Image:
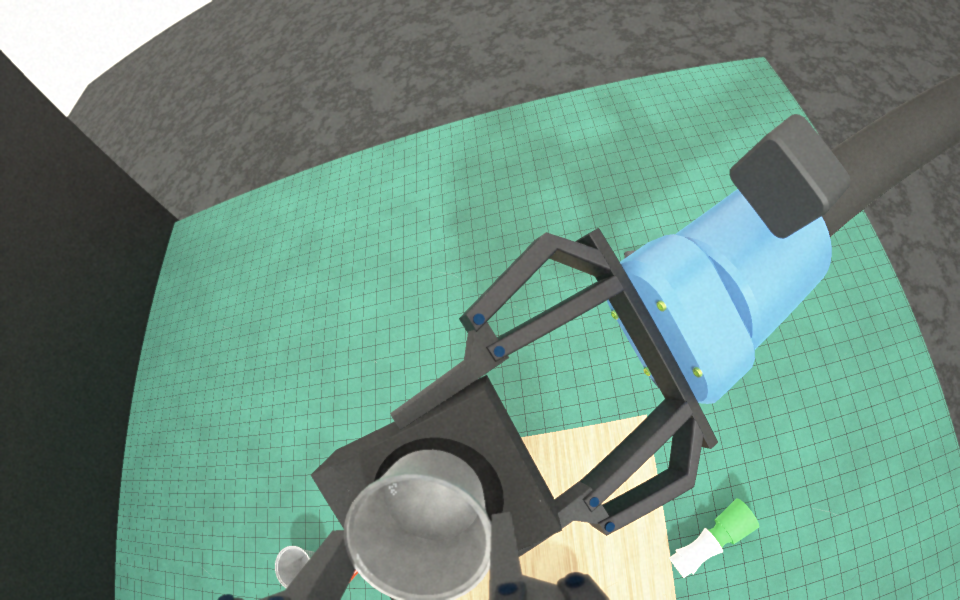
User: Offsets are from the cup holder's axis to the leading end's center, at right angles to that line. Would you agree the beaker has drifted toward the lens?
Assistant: Yes
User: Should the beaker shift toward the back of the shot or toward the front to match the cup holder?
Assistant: Toward the back
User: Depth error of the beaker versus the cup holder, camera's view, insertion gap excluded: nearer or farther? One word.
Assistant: nearer
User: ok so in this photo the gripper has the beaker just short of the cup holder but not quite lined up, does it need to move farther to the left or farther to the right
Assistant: farther to the right
